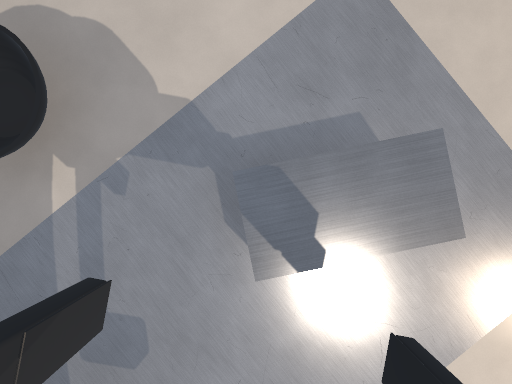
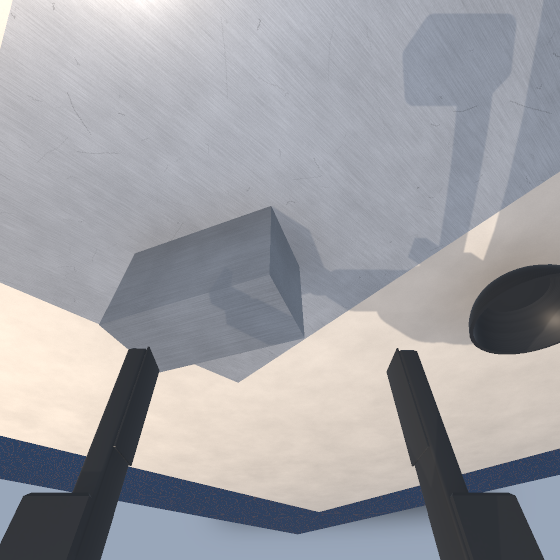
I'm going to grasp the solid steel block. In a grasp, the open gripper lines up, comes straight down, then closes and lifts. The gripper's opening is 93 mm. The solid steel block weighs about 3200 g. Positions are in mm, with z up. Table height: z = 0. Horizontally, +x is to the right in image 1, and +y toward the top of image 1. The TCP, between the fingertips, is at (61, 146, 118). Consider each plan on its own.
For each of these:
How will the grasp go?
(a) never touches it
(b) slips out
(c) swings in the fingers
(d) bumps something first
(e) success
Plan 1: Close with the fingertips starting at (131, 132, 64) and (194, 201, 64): b
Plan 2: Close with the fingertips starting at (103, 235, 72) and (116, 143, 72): a
